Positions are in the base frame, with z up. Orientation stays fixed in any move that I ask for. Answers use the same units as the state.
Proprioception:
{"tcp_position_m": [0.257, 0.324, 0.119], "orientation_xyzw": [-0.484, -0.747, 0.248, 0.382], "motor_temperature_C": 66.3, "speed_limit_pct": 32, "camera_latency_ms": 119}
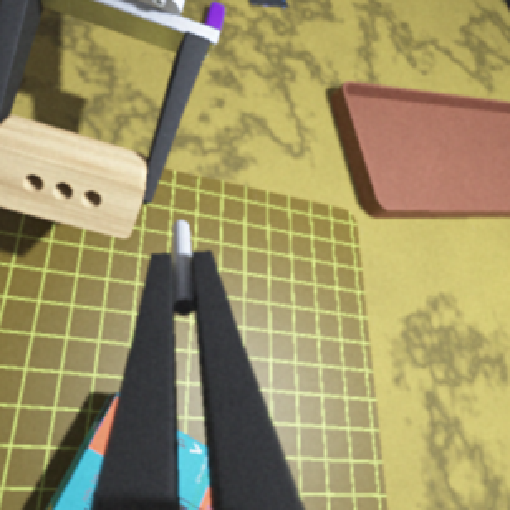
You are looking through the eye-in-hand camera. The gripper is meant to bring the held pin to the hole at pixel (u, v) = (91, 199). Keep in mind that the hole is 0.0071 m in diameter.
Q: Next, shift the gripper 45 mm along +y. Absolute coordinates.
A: [0.257, 0.369, 0.119]
